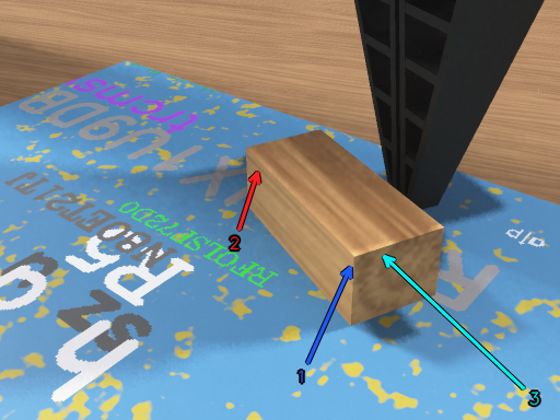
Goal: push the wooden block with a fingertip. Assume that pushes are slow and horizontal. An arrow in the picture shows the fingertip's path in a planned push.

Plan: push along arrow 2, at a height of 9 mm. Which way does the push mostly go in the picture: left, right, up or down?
up

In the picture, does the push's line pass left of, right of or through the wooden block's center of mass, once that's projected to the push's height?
Left of it

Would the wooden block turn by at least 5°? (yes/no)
yes
